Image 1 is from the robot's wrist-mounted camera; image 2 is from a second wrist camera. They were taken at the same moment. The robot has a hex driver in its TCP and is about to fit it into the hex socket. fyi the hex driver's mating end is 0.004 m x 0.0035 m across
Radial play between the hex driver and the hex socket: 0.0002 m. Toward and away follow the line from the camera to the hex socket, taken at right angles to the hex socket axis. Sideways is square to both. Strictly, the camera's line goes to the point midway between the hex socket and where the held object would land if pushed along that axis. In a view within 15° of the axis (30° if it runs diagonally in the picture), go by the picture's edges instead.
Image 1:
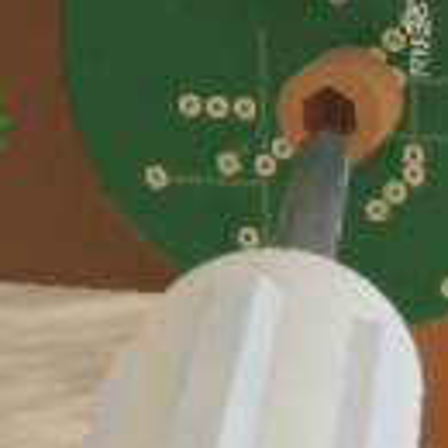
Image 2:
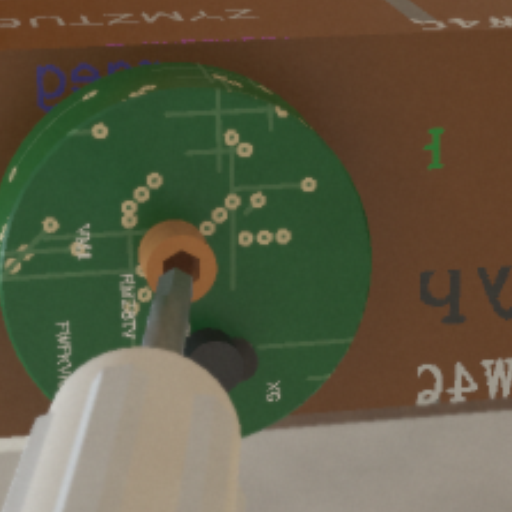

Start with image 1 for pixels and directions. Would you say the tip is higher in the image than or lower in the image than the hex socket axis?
lower
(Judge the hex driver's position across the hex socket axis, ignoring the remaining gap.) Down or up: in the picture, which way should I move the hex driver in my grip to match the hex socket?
up
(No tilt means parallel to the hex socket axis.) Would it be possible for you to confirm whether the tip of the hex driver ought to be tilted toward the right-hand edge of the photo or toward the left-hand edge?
It ought to be tilted toward the right-hand edge.
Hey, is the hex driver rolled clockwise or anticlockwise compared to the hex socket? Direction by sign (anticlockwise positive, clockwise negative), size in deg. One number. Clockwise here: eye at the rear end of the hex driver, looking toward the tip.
0
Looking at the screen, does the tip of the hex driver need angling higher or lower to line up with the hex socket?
Lower
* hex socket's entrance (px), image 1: (329, 116)
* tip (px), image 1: (324, 154)
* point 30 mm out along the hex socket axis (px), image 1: (199, 226)
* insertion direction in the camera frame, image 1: [0.22, -0.32, 0.92]
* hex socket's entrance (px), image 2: (181, 270)
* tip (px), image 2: (175, 285)
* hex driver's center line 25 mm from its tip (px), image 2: (159, 361)
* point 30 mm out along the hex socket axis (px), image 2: (232, 366)
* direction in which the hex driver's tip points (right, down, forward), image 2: [0.00, -0.36, 0.93]
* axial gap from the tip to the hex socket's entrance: 8 mm
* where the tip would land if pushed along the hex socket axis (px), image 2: (164, 263)
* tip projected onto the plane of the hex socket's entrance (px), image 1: (353, 129)
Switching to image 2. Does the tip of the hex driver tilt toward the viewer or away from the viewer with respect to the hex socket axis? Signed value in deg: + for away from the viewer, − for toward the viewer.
7
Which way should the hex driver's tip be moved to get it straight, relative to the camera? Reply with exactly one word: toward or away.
toward
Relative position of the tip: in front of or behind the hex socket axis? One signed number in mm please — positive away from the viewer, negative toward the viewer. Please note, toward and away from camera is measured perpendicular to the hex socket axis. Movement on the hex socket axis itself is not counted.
-2
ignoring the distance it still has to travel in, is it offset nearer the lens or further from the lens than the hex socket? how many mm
nearer the lens, 2 mm
